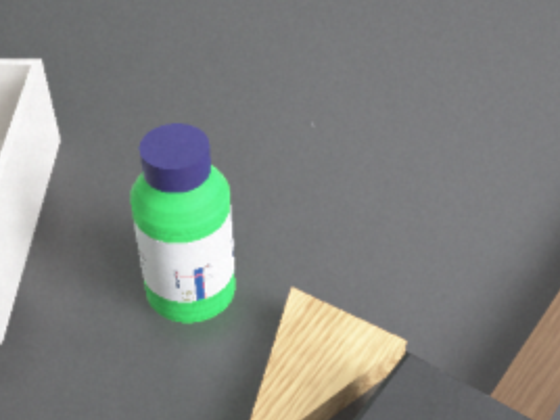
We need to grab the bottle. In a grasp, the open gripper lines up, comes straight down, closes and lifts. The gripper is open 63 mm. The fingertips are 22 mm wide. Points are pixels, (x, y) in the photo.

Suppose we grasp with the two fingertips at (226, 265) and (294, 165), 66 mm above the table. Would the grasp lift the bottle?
No
